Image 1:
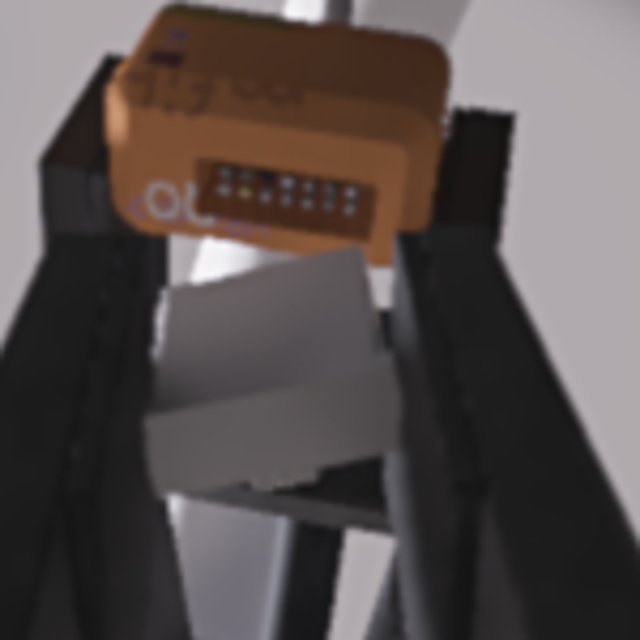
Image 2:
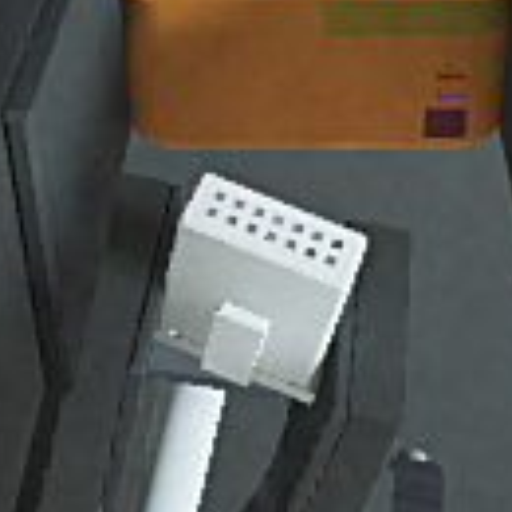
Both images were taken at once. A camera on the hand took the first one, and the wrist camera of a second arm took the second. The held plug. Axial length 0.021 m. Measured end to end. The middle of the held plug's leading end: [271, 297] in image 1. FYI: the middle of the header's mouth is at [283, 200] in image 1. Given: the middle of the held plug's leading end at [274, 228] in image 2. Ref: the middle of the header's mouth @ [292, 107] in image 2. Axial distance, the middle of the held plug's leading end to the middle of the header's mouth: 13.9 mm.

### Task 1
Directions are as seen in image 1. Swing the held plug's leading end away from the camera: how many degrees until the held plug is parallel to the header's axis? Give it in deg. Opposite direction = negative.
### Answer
-15

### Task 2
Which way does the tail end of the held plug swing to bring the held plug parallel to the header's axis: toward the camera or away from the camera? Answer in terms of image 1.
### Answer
Away

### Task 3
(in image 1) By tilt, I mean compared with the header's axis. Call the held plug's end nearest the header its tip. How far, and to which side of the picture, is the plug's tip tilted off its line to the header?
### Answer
9° to the left

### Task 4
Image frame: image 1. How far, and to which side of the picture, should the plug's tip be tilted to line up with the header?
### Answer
9° to the right

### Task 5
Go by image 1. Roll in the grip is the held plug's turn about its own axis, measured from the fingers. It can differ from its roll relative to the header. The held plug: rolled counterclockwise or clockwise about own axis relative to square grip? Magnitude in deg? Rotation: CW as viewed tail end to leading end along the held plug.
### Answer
Counterclockwise, 13°

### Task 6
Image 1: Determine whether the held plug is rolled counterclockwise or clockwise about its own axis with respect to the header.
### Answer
Counterclockwise

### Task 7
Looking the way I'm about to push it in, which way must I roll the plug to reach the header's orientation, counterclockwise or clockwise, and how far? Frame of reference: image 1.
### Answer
Clockwise, 17°.

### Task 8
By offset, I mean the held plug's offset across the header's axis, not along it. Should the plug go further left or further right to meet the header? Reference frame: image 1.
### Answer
left

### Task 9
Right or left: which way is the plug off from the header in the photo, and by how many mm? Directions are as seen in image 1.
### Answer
Right, 1.7 mm
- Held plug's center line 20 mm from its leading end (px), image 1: [273, 430]
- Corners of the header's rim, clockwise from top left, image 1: [193, 156], [378, 184], [372, 243], [193, 215]
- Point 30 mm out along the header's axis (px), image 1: [203, 428]
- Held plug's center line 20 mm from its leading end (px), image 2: [240, 338]
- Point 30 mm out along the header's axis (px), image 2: [294, 349]
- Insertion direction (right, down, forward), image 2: [0.00, -0.87, -0.49]
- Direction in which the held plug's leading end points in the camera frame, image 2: [0.20, -0.73, -0.65]
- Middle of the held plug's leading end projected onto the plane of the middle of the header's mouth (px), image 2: [271, 107]
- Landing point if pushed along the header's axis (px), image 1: [302, 203]
